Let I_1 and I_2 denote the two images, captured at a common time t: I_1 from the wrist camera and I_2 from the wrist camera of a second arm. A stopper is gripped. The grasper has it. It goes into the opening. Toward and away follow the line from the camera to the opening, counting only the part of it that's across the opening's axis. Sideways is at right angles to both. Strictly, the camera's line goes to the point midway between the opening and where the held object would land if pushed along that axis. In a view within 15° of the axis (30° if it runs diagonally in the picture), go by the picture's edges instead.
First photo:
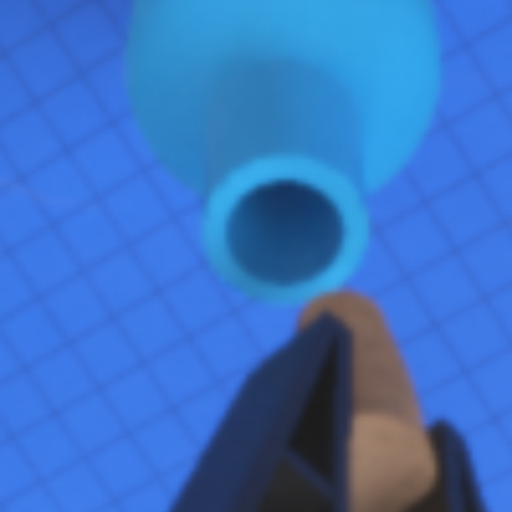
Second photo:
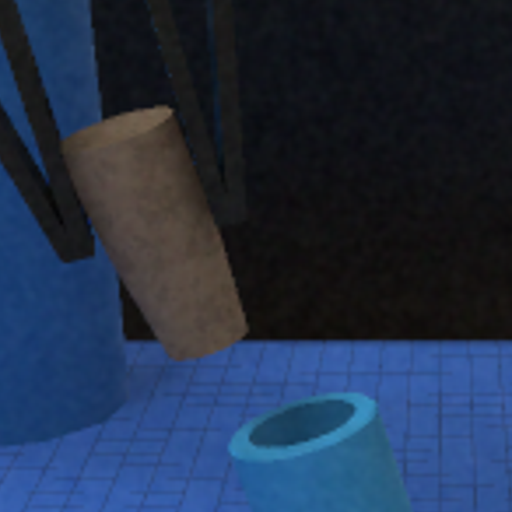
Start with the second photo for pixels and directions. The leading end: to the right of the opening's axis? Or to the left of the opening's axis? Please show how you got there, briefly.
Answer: Leading end at [208, 341], opening at [302, 423]
Gap along the axis ≈ 12.7 mm
Pushed straight in, it lands at [246, 444]
Its miss has a component of 60.0 px to the left
Scale that way ≈ 9.14 px/mm
Offset = 60.0 / 9.14 = 6.6 mm
Answer: left

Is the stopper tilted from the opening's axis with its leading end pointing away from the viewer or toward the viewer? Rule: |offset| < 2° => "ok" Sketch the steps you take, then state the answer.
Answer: Leading end at [208, 341]
20 mm back along its center line: [132, 171]
If it were straight, that would be at [143, 166]
The difference has a component of 1.0 px toward the viewer
At about 1.94 px/mm, that's 1.0 / 1.94 = 0.5 mm
Its rear end leans asin(0.5 / 20) = 1° that way, so its leading end points away from the viewer
Answer: ok

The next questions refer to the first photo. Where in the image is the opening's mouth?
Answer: [284, 233]

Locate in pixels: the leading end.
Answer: [340, 328]

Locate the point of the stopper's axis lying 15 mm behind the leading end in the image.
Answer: [354, 413]

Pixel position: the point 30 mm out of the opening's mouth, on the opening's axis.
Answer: [286, 386]

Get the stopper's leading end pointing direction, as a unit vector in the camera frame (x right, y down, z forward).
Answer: [-0.05, -0.51, 0.86]

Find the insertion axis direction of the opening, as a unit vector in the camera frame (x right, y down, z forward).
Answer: [0.01, -0.49, 0.87]

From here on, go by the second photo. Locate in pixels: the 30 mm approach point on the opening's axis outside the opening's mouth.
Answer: [214, 172]

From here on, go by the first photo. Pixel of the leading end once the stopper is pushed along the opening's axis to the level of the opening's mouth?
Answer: [337, 266]
